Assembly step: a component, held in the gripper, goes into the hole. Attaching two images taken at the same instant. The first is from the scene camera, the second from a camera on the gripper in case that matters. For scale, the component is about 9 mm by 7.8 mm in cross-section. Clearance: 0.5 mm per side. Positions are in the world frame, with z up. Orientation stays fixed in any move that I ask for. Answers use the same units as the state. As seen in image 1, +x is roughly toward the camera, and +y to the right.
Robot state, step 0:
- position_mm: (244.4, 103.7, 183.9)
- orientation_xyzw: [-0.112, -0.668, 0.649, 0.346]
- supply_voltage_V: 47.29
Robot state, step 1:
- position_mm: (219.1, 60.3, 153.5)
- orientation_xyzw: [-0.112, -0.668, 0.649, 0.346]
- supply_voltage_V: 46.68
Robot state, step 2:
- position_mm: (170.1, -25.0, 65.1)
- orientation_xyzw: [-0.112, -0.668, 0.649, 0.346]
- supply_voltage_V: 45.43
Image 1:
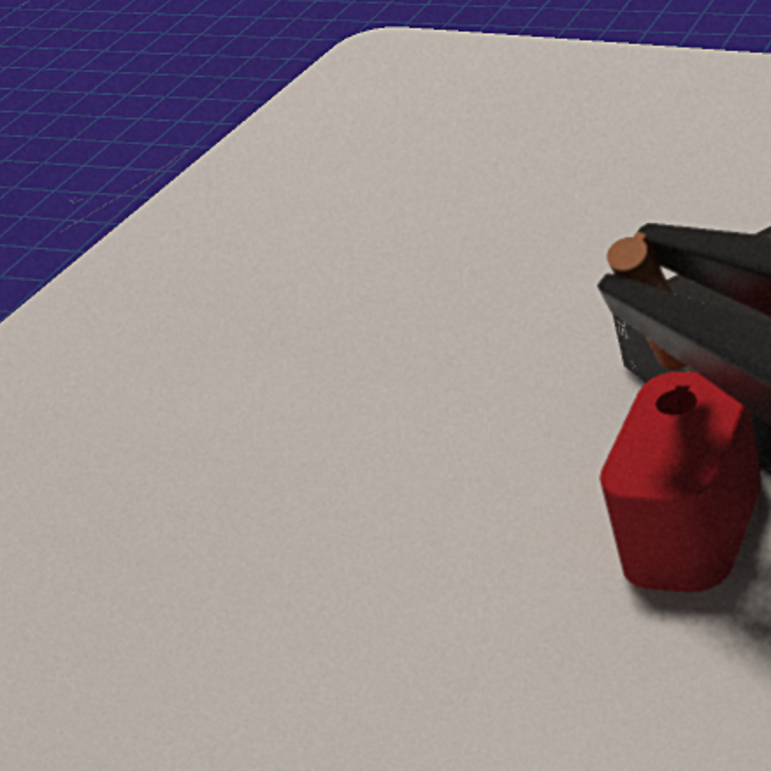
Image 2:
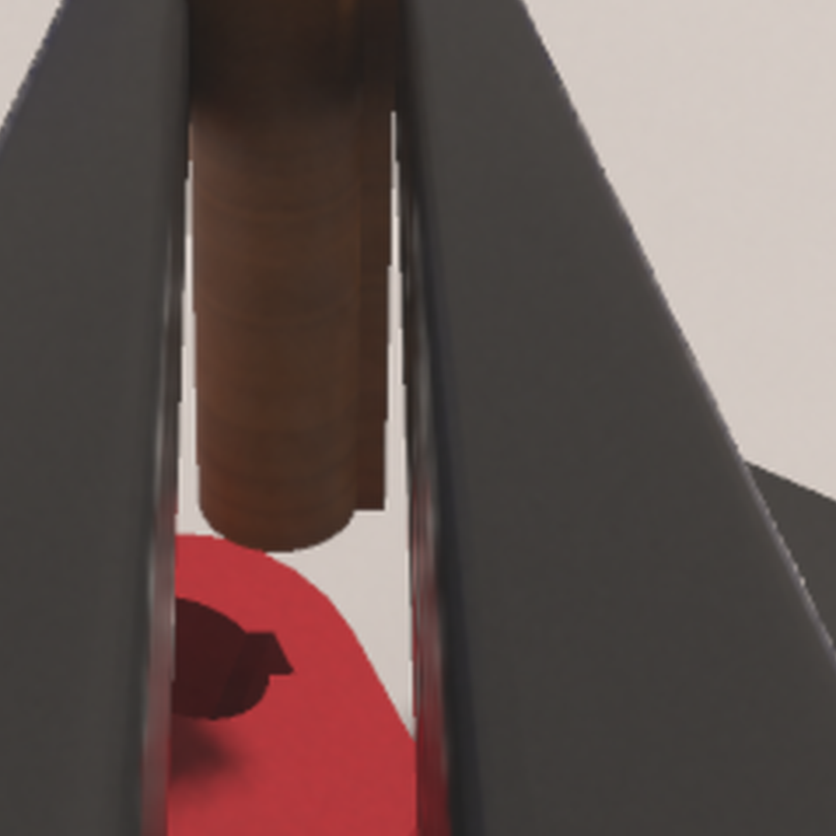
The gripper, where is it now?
(170.1, -25.0, 65.1)
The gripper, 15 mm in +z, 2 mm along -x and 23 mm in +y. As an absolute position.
(168.1, -2.0, 80.1)
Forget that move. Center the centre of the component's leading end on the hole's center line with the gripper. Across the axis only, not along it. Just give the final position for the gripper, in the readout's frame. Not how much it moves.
(169.5, -26.9, 65.1)
